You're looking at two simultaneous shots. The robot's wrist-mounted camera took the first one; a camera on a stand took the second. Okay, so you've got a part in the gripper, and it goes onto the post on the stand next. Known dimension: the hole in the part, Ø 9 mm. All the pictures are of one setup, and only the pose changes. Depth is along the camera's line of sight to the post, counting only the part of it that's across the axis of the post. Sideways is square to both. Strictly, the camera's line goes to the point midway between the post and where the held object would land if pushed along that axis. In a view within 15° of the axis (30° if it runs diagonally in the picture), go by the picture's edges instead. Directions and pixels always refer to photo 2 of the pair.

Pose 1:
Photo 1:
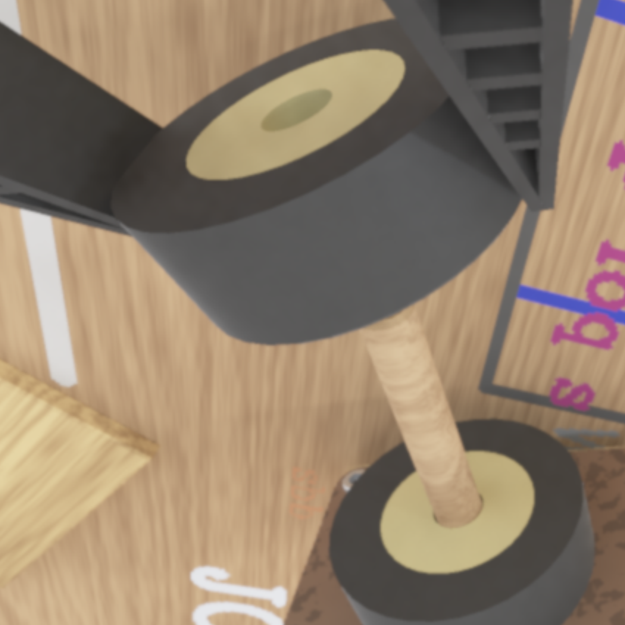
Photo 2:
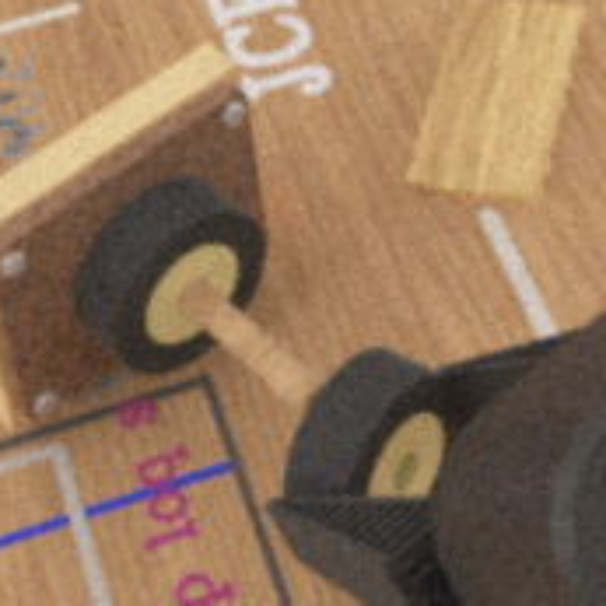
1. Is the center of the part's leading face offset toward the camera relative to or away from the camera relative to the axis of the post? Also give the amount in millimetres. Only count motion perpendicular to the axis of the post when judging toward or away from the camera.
toward, 1.2 mm

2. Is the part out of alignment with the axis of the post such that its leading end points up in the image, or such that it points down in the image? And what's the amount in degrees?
down, 12.5°
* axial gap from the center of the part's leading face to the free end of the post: 13.7 mm

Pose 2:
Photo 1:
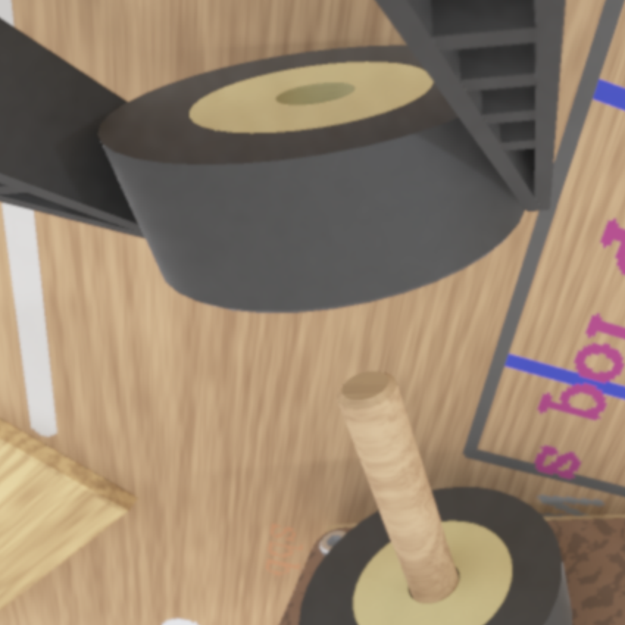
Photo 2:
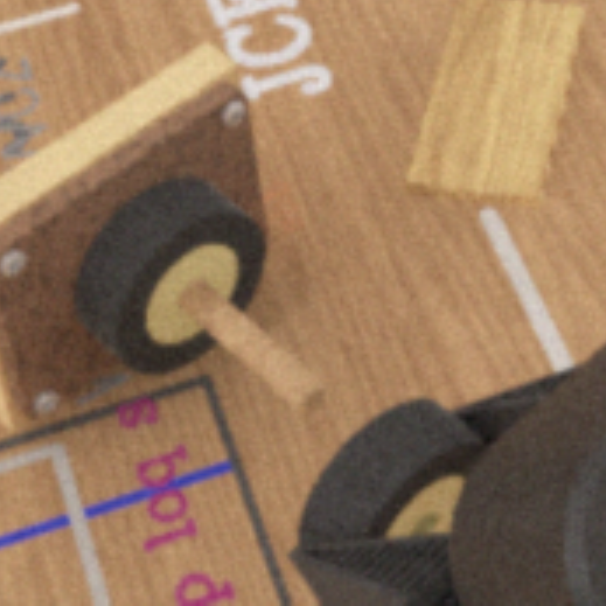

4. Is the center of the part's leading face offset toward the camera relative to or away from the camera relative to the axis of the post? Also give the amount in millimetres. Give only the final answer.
away, 4.3 mm

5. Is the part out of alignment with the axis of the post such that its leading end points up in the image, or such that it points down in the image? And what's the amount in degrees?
up, 1.1°
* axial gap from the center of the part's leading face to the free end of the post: 22.3 mm

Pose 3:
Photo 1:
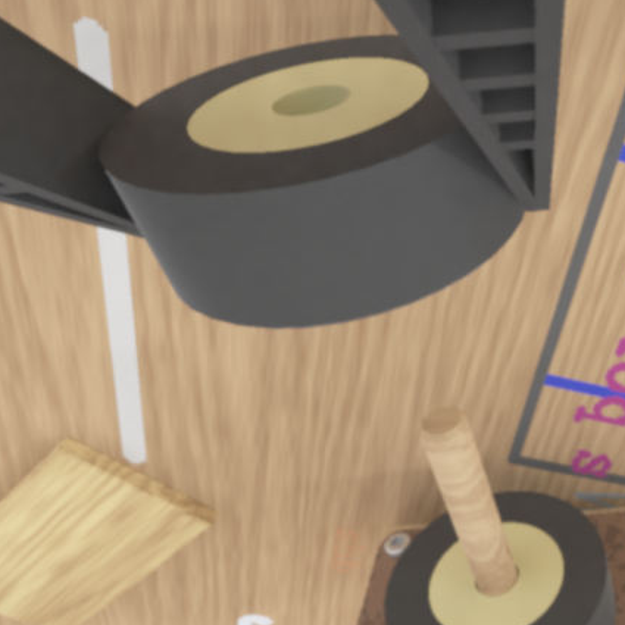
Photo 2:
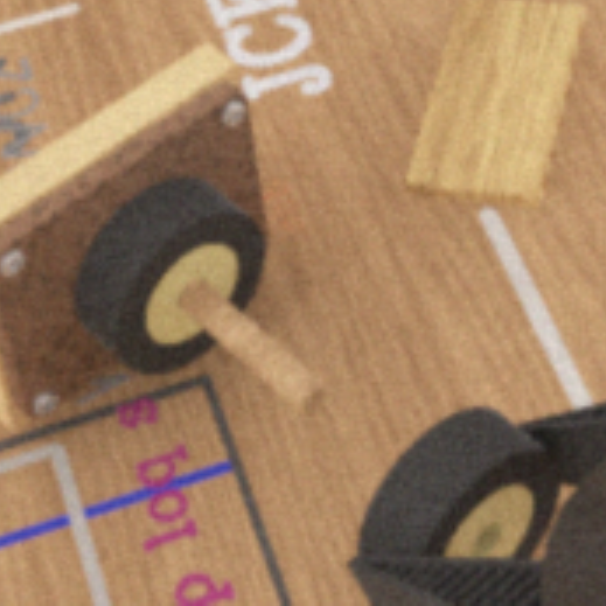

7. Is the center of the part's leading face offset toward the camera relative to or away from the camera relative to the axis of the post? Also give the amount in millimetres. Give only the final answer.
toward, 3.5 mm

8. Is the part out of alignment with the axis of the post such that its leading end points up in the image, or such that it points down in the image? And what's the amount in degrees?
0.0°
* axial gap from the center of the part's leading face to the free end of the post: 40.2 mm

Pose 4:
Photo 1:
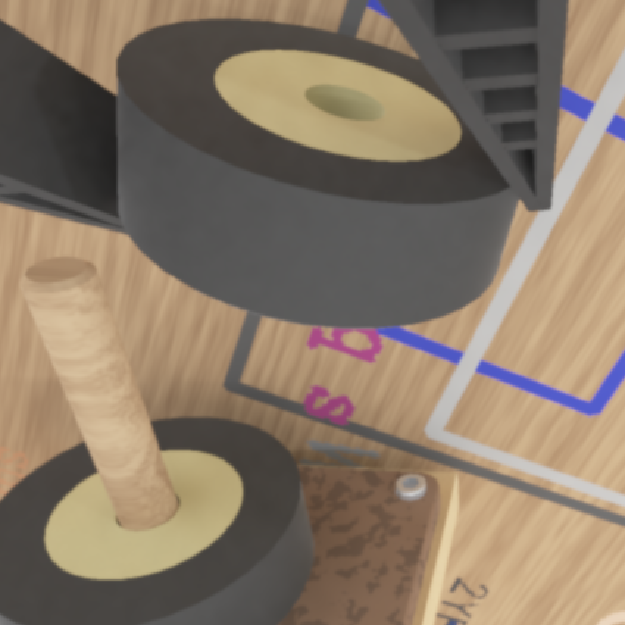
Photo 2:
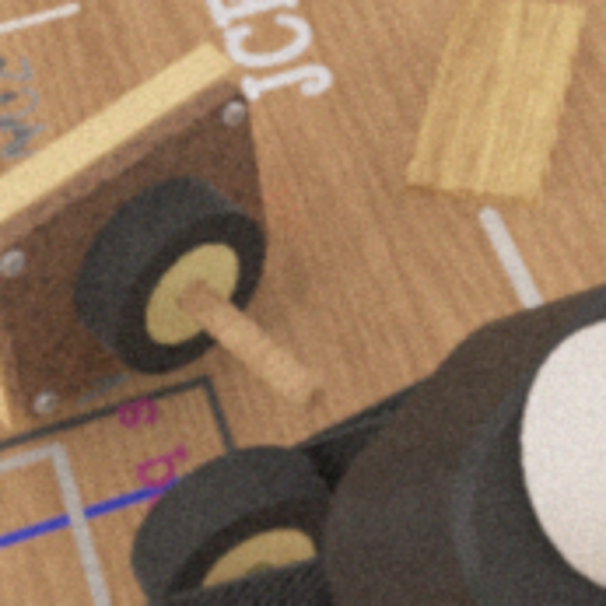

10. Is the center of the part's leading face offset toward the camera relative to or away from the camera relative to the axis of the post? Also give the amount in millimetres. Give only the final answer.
toward, 9.2 mm

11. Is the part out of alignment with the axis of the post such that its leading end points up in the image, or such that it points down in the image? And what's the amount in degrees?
up, 13.3°
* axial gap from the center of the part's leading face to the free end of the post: 7.7 mm
